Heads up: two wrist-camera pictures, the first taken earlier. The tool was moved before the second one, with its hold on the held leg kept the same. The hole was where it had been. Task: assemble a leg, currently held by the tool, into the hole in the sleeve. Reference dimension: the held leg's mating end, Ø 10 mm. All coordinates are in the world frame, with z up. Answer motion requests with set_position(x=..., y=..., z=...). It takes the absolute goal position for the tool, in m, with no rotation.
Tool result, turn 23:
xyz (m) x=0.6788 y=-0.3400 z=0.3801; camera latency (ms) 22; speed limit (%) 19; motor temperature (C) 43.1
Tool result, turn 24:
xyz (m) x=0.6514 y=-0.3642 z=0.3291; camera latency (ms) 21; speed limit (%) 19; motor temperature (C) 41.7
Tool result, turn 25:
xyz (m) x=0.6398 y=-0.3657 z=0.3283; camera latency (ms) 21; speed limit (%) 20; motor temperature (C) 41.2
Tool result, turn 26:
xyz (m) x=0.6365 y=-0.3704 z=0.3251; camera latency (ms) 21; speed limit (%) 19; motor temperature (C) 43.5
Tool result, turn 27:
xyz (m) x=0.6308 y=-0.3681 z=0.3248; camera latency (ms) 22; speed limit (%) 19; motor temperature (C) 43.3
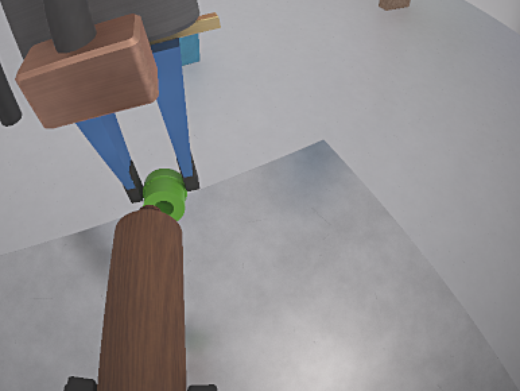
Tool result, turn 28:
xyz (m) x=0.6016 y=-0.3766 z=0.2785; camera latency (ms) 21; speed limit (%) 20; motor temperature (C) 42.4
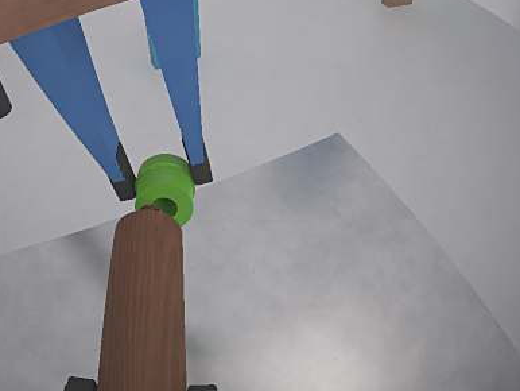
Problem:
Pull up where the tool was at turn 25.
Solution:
x=0.6398 y=-0.3657 z=0.3283
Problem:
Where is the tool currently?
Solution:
x=0.6016 y=-0.3766 z=0.2785
